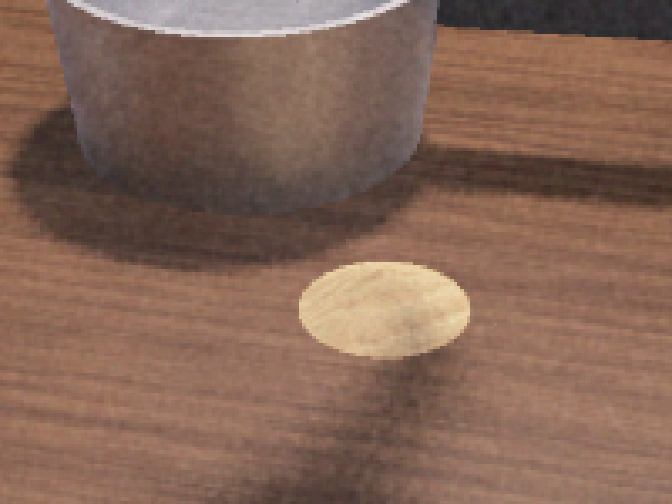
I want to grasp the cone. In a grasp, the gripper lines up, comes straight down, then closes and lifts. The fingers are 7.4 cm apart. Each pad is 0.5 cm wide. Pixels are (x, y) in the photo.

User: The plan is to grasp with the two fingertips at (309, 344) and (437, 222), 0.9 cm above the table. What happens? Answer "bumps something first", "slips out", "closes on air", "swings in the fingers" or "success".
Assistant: slips out
